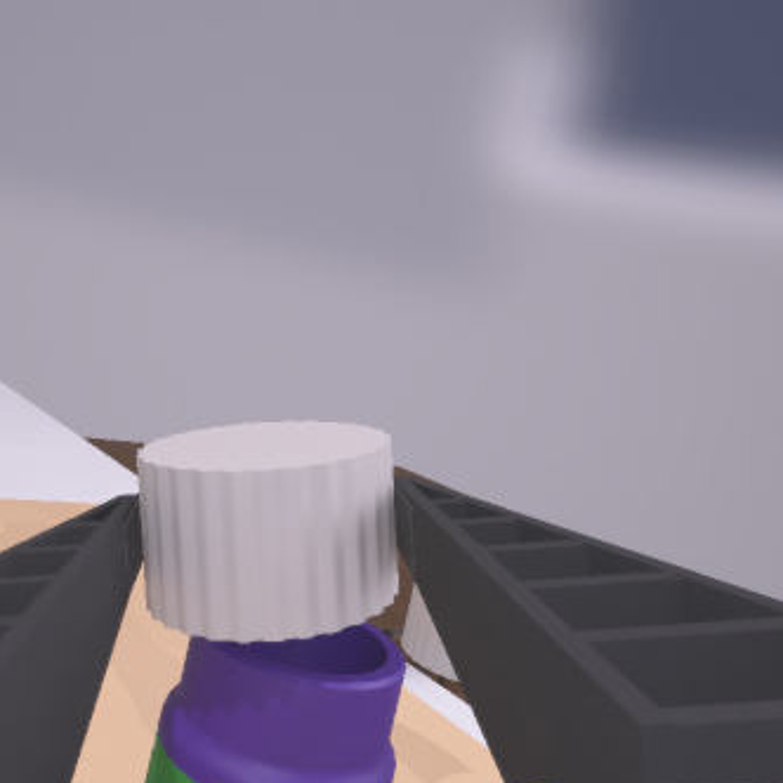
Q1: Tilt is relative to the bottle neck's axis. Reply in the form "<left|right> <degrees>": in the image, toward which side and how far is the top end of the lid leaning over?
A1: left 15.7
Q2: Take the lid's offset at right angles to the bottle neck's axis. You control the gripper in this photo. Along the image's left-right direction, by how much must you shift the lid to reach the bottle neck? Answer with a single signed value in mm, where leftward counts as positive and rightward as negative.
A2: -8 mm
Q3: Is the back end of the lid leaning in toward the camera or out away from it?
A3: toward
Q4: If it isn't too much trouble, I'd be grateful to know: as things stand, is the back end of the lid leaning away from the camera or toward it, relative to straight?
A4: Toward
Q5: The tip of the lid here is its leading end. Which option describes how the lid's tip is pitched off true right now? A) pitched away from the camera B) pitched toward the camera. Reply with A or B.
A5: A
